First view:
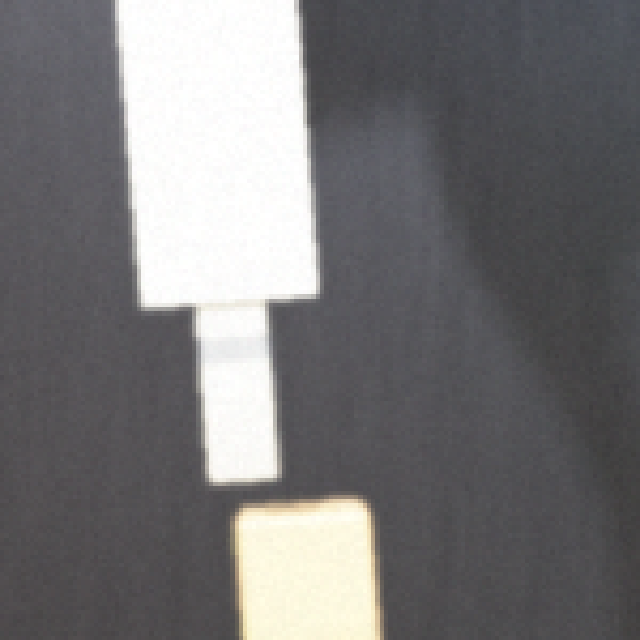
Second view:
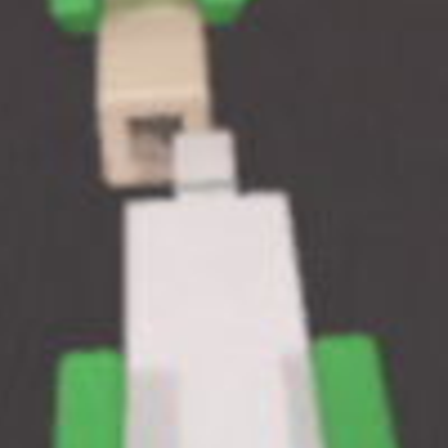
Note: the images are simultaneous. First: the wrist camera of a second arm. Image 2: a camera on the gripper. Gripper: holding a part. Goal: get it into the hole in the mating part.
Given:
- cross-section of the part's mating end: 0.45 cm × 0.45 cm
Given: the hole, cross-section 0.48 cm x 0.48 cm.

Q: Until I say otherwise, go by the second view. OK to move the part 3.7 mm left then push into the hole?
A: Not yet. Swing the part's rear end 5° to the far side, pivoting on its tip. Then make that move, and push it straight in.
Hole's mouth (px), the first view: (301, 509)
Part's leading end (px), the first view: (244, 474)
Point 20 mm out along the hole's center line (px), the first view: (278, 220)
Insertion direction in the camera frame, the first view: [0.08, 1.00, -0.04]
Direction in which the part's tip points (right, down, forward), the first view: [0.08, 1.00, 0.05]
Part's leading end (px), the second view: (203, 157)
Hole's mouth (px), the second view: (156, 139)
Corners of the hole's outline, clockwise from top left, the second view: (125, 117), (183, 112), (187, 162), (129, 166)
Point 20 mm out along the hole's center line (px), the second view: (161, 288)
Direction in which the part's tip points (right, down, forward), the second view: [0.01, -0.34, 0.94]
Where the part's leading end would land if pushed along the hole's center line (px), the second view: (201, 139)
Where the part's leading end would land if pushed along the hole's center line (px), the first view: (247, 513)
